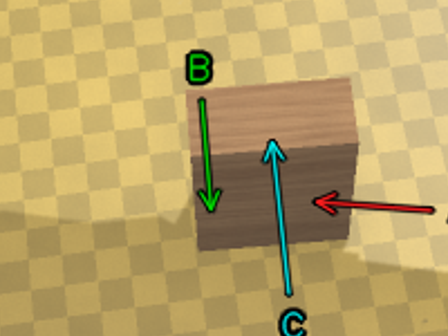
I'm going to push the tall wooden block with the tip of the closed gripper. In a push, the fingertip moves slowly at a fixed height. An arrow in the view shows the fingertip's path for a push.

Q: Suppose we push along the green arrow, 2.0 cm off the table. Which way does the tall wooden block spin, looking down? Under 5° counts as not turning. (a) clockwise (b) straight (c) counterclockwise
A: c
